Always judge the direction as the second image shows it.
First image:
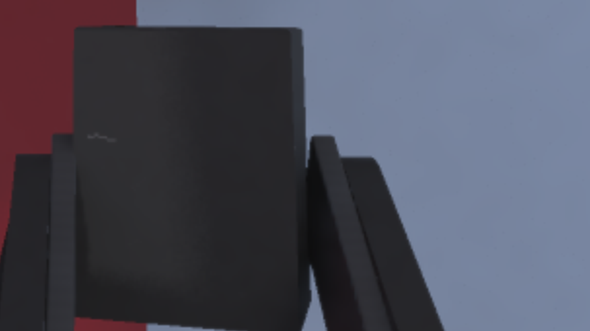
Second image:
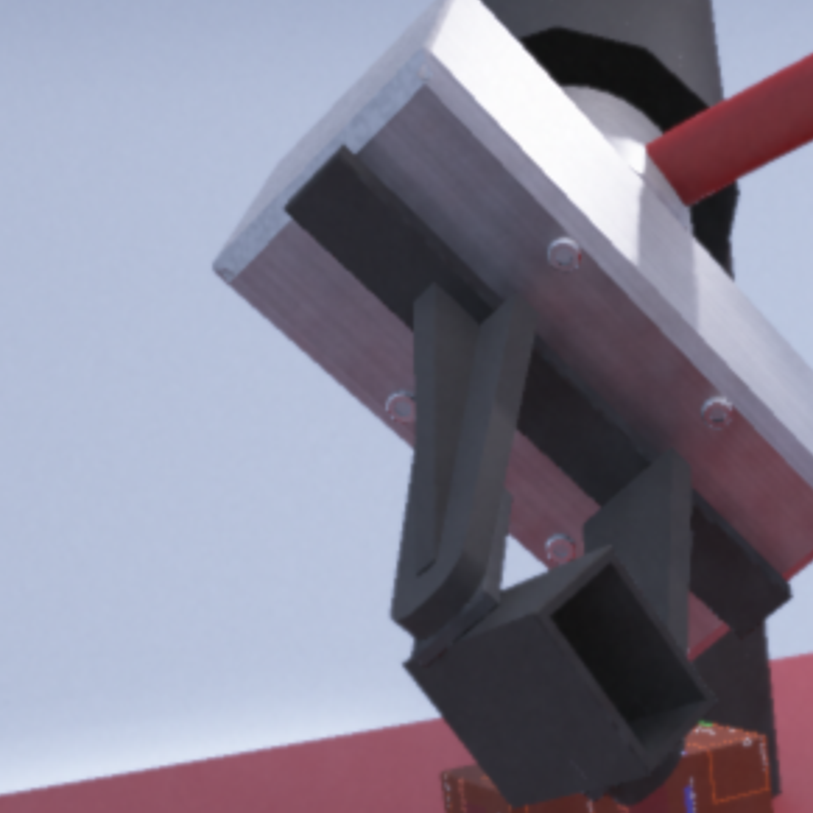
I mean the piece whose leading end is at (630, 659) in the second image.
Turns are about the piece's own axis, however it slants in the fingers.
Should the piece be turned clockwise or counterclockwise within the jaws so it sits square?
counterclockwise

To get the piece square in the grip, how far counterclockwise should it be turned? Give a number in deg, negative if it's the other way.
16
